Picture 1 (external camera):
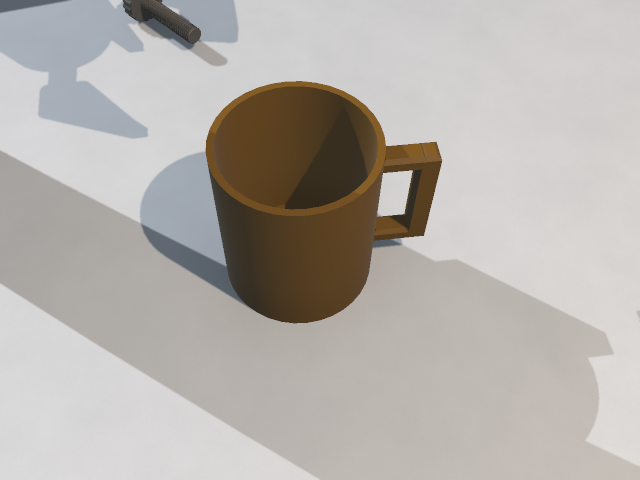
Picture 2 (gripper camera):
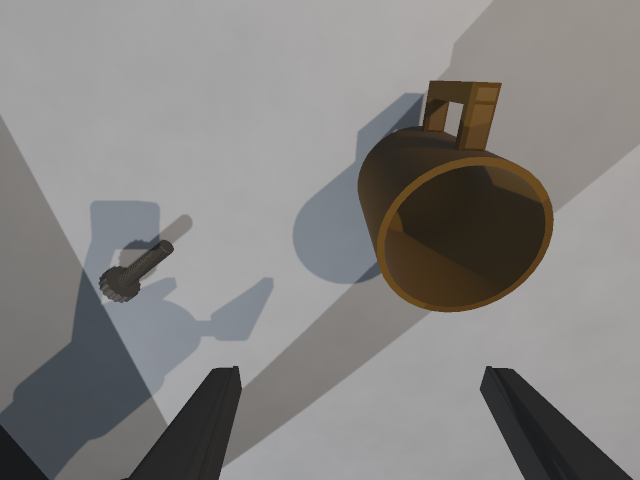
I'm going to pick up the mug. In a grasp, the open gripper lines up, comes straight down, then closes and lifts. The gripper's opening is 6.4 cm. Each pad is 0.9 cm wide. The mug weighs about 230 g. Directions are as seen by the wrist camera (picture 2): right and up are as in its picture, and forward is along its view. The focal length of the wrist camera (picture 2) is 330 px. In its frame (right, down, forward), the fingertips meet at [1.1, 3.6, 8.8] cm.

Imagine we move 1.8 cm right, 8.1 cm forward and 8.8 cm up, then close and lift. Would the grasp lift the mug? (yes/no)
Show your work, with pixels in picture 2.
Open fingertips: [314, 139] and [439, 138]
Their height above the table: 5.8 cm
Way in: a finger hits the mug at [467, 158].
Answer: no
